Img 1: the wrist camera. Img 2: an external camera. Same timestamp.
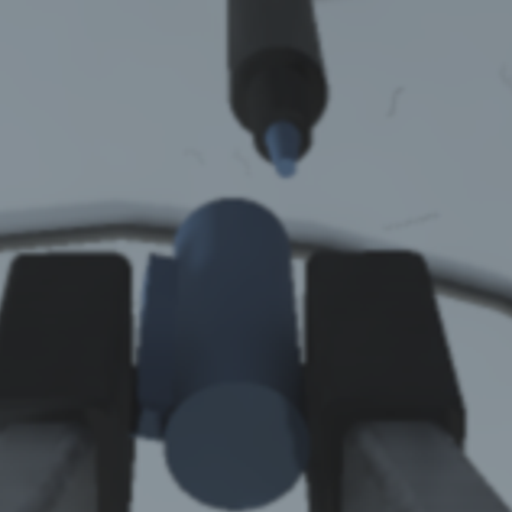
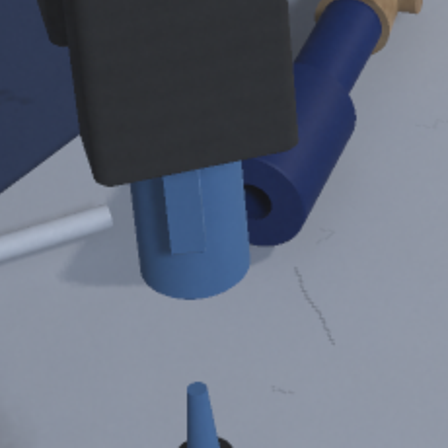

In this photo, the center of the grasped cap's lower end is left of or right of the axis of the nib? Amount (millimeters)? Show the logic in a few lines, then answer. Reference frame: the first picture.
Leading end at (232, 250), nib at (286, 168)
Gap along the axis ≈ 19.0 mm
Pushed straight on, it lands at (230, 172)
Its miss has a component of 55.8 px left
Scale that way ≈ 10.55 px/mm
Offset = 55.8 / 10.55 = 5.3 mm
So: left, 5.3 mm
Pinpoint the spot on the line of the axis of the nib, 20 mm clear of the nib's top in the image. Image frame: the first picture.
(294, 251)
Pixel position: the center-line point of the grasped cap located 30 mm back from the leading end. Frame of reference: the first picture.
(236, 417)
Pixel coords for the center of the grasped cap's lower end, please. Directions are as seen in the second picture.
(195, 266)
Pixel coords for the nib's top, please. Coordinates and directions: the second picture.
(196, 388)
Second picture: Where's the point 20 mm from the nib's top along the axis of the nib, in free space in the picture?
(178, 224)
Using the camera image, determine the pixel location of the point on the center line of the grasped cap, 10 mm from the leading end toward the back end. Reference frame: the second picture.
(186, 178)
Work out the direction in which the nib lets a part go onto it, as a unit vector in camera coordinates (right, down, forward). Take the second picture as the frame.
[0.05, 0.84, 0.54]
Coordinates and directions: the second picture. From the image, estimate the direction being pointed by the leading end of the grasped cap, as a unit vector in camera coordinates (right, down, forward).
[0.05, 0.84, 0.54]
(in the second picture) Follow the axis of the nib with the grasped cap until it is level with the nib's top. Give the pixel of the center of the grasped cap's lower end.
(212, 423)
